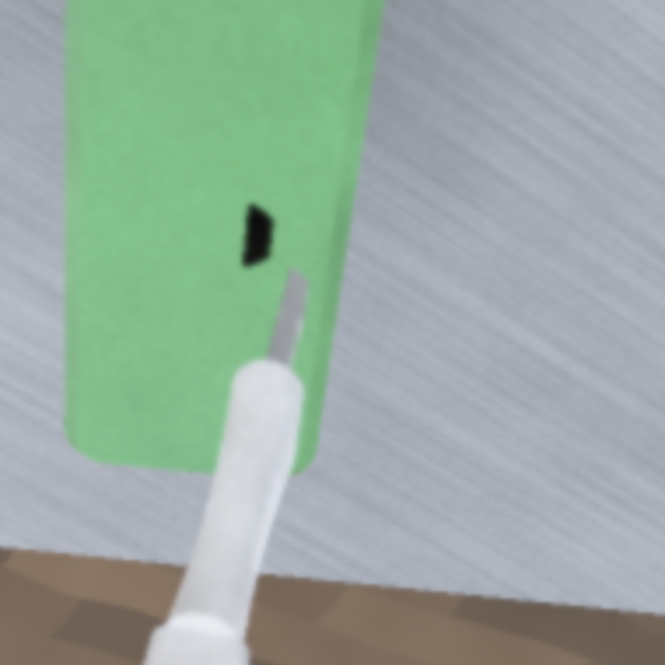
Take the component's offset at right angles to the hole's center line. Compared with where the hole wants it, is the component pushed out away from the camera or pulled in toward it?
Pulled in
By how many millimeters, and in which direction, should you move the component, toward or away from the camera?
6 mm away from the camera
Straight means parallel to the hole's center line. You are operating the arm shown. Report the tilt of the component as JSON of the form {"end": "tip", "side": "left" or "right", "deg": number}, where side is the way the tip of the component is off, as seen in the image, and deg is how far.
{"end": "tip", "side": "right", "deg": 6.3}
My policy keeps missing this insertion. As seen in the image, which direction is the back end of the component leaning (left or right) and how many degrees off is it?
Left, 6.3 degrees
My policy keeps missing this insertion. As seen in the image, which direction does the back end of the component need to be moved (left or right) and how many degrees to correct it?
Right, 6.3 degrees
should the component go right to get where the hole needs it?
no
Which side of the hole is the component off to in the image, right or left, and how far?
Right, 3 mm
